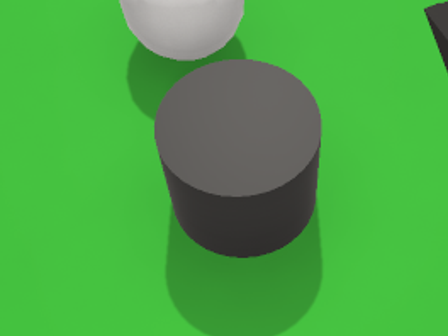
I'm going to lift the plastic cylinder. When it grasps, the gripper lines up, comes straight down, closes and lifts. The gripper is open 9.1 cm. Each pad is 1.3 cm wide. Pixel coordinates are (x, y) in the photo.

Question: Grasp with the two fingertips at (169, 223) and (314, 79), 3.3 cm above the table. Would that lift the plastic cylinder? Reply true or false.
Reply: true
